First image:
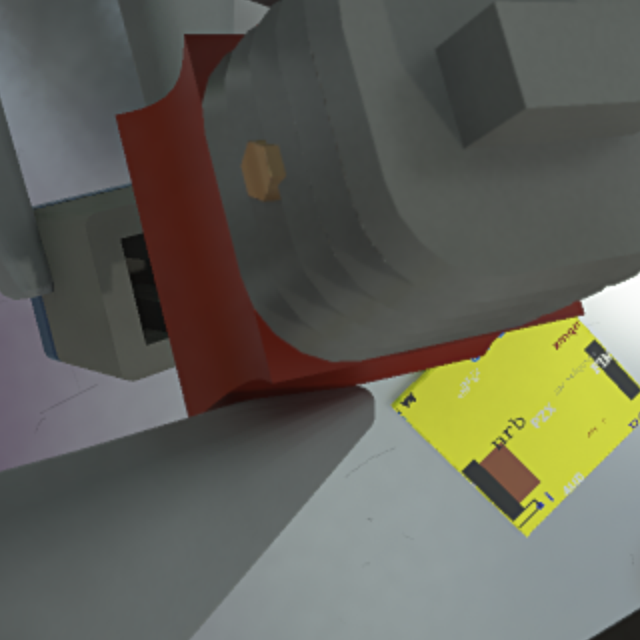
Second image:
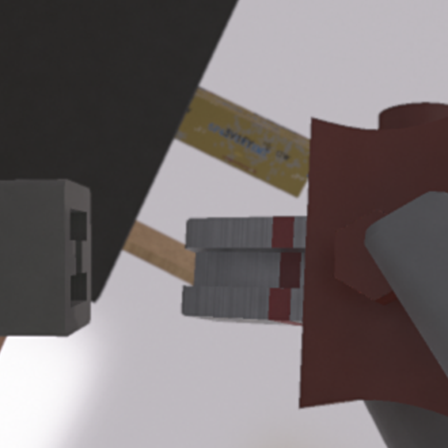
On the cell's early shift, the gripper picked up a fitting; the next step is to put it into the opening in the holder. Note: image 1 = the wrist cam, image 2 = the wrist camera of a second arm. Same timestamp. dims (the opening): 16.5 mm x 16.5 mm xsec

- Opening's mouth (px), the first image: (184, 277)
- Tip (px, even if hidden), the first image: (240, 292)
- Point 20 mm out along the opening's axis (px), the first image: (251, 286)
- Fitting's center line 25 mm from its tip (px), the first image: (321, 238)
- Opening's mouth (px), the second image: (79, 257)
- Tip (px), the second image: (200, 272)
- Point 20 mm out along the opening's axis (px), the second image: (193, 256)
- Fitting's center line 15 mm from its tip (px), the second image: (286, 273)
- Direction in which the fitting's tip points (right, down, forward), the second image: [-0.88, -0.01, 0.47]
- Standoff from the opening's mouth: 21.3 mm
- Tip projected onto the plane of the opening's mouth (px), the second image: (79, 272)
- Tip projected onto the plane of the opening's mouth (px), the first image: (168, 282)
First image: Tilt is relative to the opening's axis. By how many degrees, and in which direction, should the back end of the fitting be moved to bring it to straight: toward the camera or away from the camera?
9°, away from the camera
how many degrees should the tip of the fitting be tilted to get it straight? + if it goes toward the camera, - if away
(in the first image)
+9°
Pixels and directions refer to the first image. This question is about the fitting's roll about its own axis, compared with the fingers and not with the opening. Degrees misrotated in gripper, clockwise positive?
-8°
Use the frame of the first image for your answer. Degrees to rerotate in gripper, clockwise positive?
+8°
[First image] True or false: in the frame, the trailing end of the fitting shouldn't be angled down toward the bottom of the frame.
False
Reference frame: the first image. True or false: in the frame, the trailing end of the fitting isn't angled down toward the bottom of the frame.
True
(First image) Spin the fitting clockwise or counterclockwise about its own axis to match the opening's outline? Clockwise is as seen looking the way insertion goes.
Counterclockwise
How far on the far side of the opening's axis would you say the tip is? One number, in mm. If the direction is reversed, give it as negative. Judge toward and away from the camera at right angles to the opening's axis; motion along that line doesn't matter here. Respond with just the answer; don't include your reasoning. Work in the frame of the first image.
-2.4
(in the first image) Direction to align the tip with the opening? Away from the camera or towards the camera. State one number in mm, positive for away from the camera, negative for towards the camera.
2.4
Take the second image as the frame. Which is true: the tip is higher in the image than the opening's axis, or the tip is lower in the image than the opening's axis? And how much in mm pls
2.6 mm lower
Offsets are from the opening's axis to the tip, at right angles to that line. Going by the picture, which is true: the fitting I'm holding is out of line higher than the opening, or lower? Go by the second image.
lower
